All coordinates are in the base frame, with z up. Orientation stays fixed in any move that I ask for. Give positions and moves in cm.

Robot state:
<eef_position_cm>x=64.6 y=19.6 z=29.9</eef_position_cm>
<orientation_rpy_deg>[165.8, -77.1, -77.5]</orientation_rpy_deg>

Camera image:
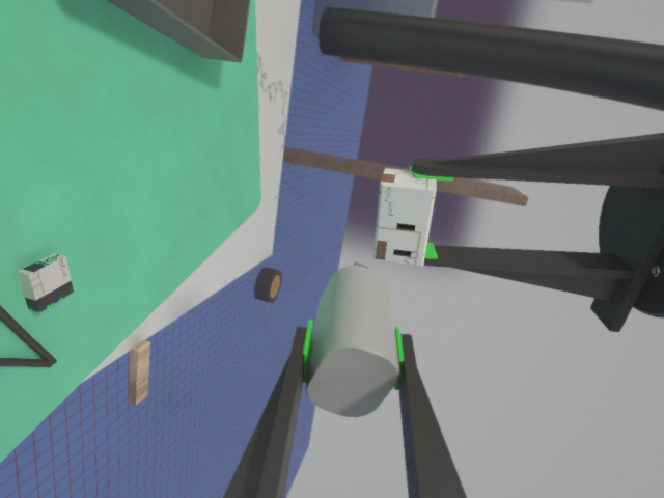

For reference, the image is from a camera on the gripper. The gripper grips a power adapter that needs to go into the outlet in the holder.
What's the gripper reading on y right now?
19.6

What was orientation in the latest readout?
[165.8, -77.1, -77.5]

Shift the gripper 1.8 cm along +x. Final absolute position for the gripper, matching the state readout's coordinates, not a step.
x=66.4 y=19.6 z=29.9
